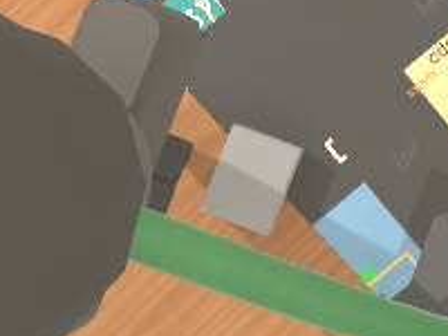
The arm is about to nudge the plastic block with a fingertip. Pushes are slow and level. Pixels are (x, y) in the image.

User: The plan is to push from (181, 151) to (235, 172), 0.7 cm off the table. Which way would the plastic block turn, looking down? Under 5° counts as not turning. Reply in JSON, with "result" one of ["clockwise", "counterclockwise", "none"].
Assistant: {"result": "none"}
